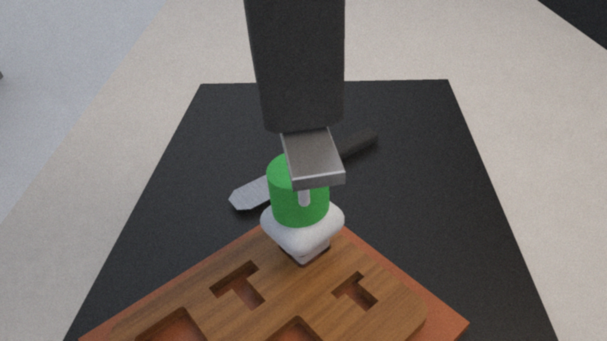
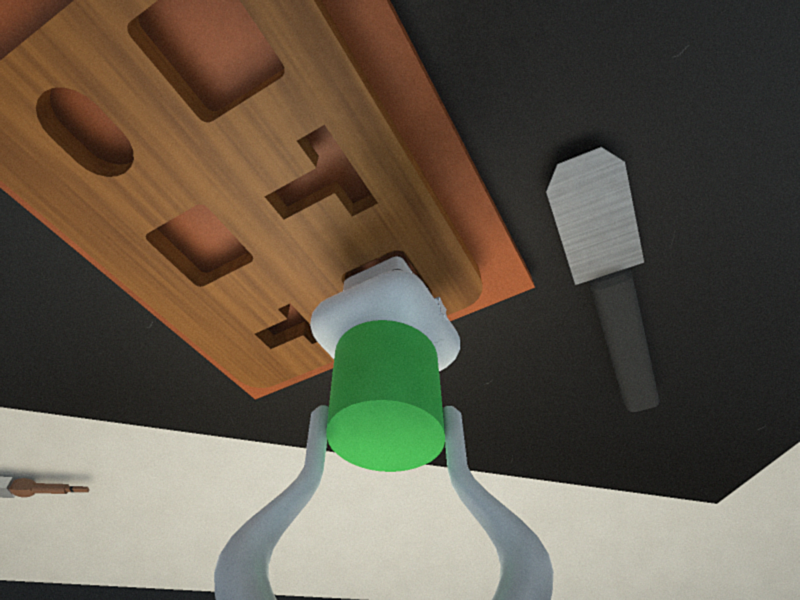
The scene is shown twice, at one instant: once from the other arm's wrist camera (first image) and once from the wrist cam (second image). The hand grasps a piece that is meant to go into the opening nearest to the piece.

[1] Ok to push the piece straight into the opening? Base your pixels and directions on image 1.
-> Yes. It's lined up and straight, so push it straight in.
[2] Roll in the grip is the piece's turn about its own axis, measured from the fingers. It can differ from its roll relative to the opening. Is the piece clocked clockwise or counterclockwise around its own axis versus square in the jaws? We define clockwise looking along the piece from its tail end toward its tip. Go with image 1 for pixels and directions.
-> counterclockwise
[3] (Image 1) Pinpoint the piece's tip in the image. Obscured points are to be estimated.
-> (304, 244)
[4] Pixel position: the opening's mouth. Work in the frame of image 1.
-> (304, 246)
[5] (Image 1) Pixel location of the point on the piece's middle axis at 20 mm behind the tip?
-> (302, 222)
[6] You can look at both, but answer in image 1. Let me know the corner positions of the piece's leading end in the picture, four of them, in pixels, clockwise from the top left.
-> (279, 244), (306, 225), (329, 245), (302, 265)
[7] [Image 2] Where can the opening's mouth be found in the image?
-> (387, 286)
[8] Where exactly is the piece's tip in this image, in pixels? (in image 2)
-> (387, 289)
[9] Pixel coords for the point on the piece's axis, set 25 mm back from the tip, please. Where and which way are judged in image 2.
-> (386, 340)
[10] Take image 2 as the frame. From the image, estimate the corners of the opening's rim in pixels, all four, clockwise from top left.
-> (341, 277), (399, 249), (431, 295), (376, 319)
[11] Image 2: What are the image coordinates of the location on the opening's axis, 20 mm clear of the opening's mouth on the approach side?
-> (386, 326)
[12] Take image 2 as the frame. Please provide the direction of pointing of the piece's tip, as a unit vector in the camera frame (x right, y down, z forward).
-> [-0.01, -0.66, 0.75]
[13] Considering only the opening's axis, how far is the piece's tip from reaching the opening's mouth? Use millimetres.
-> 1 mm
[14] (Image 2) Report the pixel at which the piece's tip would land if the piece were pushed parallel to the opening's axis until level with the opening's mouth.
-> (387, 286)
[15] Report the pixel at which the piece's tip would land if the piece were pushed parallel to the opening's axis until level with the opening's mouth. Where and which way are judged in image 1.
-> (304, 246)
